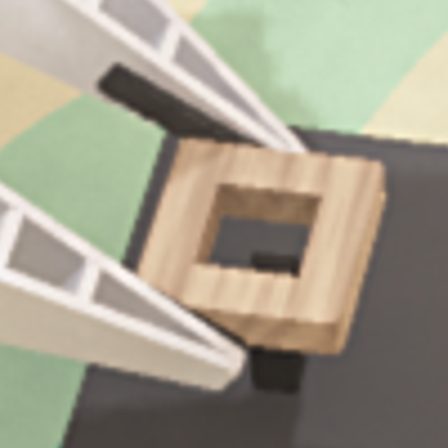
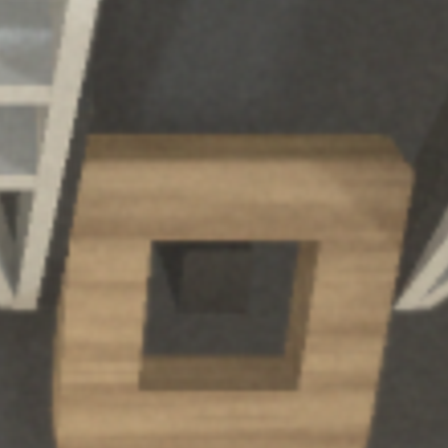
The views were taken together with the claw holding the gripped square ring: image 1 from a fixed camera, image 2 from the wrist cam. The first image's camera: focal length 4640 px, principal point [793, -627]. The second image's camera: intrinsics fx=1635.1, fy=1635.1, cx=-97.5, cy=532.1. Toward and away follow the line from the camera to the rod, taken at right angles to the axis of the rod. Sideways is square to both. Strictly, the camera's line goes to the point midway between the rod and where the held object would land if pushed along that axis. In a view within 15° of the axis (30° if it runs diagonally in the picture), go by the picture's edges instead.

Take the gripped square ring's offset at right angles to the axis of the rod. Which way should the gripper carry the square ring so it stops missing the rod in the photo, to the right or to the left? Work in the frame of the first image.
It should carry it to the right.
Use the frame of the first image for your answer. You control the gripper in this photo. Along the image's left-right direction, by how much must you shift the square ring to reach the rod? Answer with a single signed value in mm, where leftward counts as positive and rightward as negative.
-1 mm
